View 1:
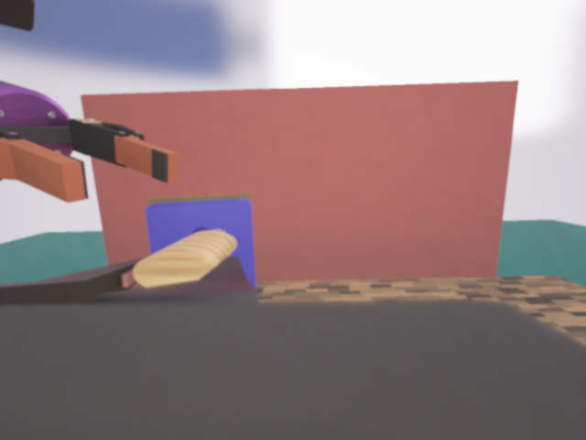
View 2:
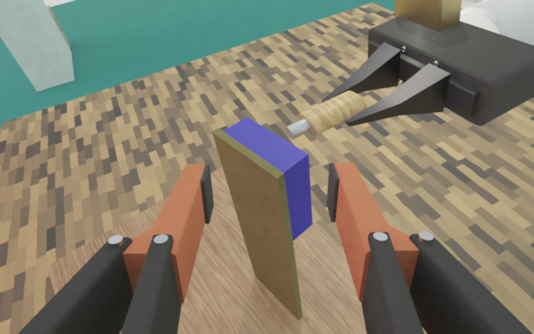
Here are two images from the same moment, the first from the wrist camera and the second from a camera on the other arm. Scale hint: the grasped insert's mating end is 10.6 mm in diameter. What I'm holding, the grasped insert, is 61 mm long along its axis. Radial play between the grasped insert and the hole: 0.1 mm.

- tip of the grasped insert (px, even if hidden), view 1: (218, 238)
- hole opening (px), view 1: (201, 235)
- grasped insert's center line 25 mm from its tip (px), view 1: (204, 248)
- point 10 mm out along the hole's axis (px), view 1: (201, 238)
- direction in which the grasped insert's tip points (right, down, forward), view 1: [-0.02, -0.13, 0.99]
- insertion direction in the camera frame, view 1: [-0.27, -0.17, 0.95]
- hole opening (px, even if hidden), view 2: (279, 155)
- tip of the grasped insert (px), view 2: (289, 133)
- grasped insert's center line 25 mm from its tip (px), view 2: (317, 119)
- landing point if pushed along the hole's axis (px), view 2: (269, 147)
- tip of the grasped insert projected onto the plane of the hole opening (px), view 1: (218, 230)

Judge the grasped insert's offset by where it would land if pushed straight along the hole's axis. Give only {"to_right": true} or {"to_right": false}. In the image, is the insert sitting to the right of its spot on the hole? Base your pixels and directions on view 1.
{"to_right": true}

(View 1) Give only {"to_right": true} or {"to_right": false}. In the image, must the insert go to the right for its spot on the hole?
{"to_right": false}

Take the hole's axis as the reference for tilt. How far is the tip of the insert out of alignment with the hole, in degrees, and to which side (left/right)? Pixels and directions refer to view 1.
15 degrees, right

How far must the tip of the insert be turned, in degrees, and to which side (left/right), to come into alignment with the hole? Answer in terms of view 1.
15 degrees, left

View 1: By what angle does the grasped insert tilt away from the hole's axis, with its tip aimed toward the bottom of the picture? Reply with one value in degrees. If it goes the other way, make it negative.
3

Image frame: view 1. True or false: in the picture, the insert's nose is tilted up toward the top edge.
False

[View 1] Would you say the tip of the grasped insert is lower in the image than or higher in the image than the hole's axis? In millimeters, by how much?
higher, 2 mm

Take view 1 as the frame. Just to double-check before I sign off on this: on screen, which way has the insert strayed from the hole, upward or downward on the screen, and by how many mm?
Upward, 2 mm
